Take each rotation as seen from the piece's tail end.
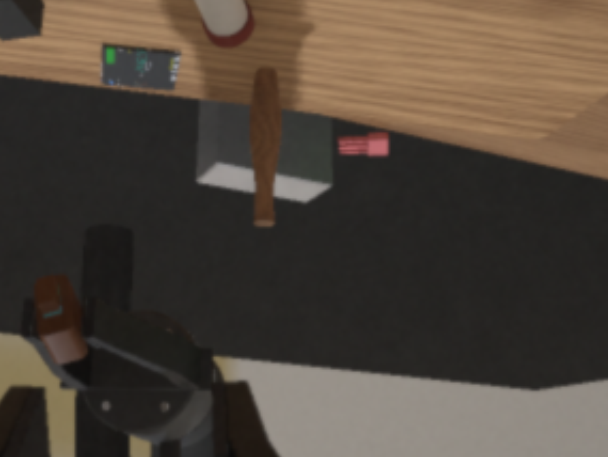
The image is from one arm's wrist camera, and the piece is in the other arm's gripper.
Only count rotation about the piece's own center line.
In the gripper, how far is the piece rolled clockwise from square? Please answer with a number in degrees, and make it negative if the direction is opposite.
+19
